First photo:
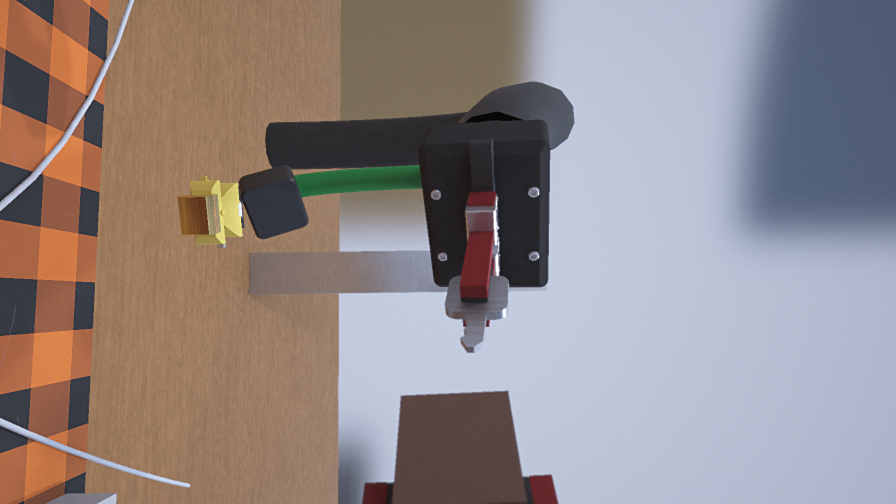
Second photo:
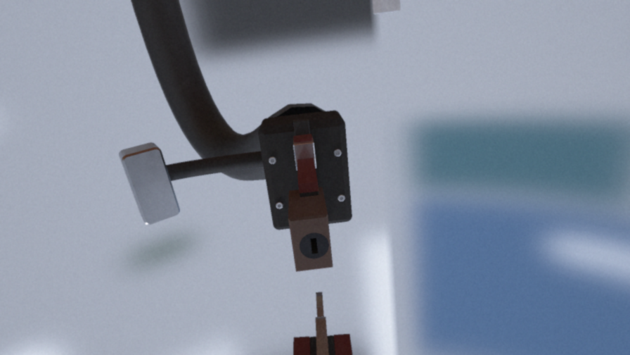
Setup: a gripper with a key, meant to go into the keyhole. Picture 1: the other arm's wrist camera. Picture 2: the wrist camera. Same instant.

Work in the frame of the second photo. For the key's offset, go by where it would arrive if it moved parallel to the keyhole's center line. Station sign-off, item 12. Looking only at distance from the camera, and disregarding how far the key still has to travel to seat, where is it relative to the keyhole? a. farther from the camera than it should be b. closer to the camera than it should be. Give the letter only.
a
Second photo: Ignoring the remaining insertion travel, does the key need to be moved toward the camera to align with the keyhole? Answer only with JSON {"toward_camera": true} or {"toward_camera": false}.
{"toward_camera": true}
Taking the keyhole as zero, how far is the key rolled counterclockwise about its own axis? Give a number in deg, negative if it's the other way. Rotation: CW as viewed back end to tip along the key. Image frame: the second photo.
-3
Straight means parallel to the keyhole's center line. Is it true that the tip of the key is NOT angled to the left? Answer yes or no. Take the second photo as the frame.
yes
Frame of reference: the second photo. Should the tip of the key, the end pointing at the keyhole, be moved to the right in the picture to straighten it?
No
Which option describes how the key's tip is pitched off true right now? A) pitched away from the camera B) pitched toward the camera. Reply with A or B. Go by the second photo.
B
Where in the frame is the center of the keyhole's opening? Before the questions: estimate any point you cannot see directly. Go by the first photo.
[458, 417]
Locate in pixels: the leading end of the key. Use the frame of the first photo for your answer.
[470, 350]
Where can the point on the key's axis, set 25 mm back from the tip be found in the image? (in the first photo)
[476, 304]
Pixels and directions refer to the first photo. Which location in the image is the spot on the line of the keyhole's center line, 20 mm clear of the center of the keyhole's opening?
[455, 369]
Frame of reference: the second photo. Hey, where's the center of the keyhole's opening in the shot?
[314, 245]
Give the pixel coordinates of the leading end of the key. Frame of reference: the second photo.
[319, 294]
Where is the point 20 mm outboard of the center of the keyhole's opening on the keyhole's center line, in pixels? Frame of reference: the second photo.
[316, 270]
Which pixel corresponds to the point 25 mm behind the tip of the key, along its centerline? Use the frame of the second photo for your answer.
[322, 349]
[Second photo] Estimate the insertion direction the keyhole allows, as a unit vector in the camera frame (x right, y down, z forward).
[-0.06, -0.35, 0.93]
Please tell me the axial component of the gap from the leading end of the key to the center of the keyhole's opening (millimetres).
29 mm
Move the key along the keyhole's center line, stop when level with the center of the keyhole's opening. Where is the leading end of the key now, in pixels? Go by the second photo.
[315, 255]
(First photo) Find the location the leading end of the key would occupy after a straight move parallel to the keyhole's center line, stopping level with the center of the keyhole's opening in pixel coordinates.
[476, 416]
